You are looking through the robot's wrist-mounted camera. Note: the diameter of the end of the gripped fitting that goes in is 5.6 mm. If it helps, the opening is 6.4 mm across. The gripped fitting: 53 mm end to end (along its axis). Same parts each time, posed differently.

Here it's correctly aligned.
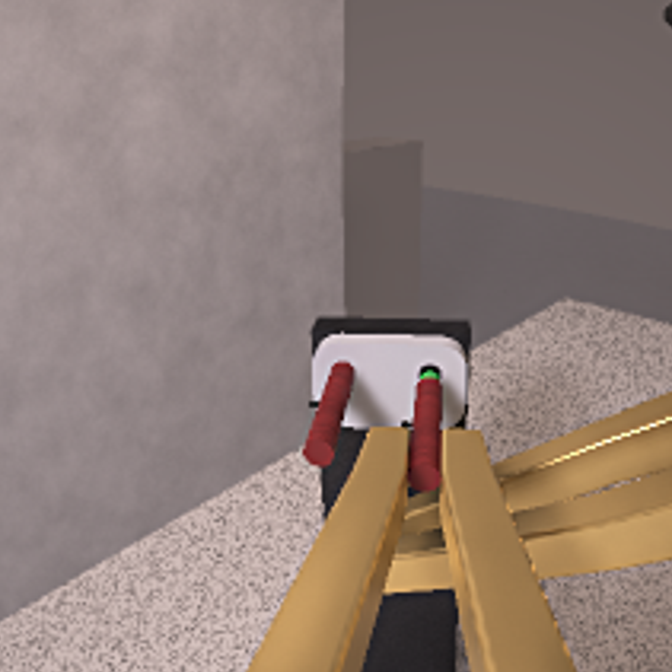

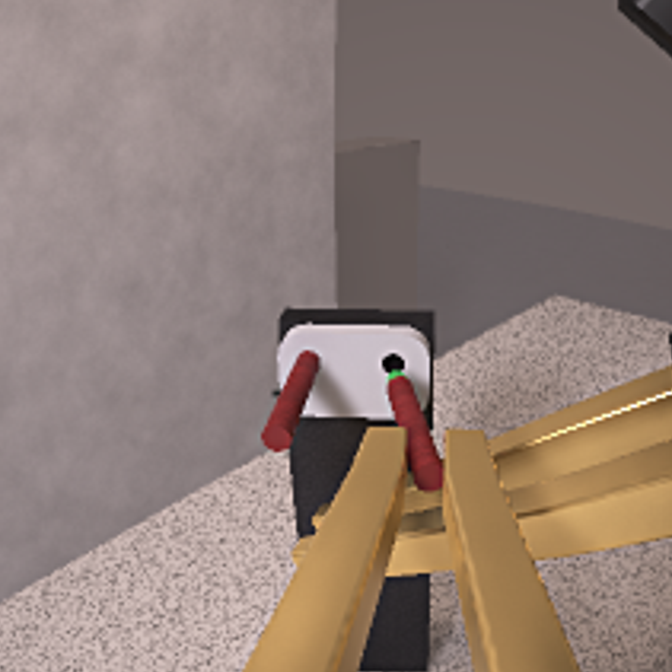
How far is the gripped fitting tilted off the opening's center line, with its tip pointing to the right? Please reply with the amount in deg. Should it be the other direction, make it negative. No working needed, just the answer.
-12

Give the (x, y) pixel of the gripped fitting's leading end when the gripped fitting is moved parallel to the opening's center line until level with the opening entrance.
(398, 367)

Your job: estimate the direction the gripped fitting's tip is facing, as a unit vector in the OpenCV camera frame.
[-0.24, -0.44, 0.87]

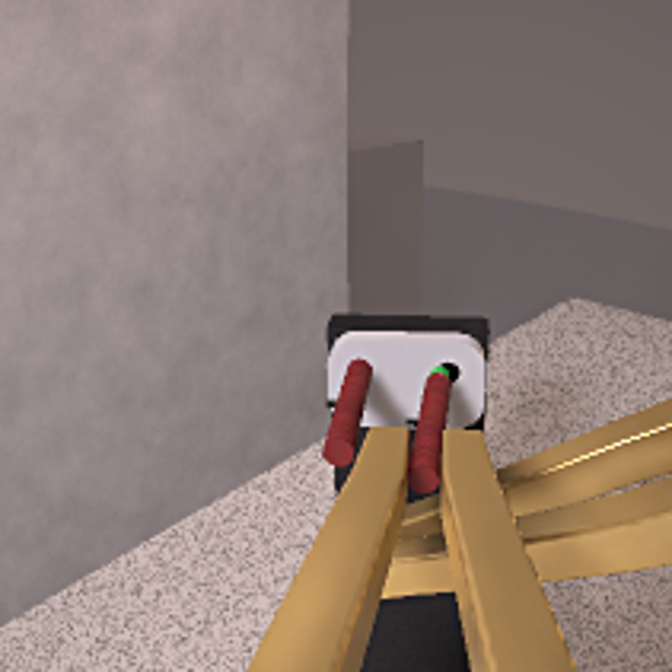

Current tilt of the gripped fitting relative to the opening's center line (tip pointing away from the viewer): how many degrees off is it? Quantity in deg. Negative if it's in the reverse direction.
-2

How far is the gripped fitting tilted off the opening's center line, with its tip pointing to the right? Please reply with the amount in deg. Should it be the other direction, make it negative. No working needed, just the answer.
+4

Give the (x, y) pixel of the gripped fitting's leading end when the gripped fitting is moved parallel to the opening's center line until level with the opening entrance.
(440, 374)

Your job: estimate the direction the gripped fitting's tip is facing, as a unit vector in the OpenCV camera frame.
[0.04, -0.47, 0.88]
